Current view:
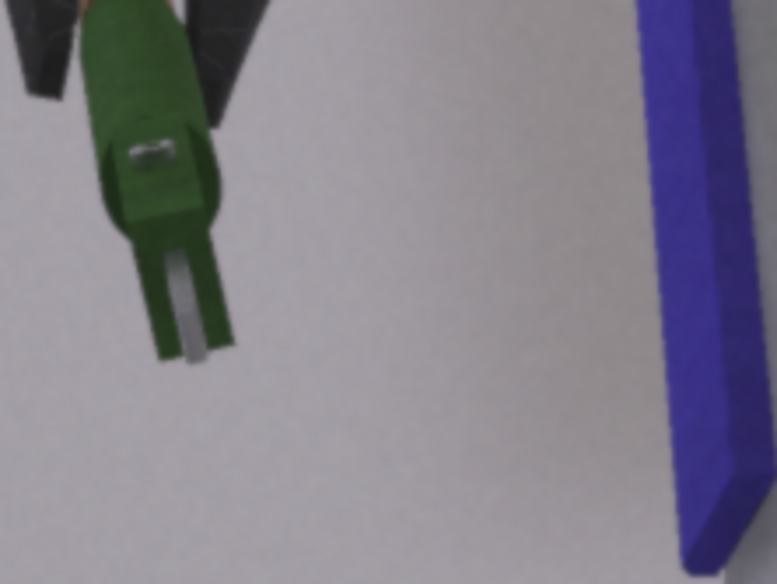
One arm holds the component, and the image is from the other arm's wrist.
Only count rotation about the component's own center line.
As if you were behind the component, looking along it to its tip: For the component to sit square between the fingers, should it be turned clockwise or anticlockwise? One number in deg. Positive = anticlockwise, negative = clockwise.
23
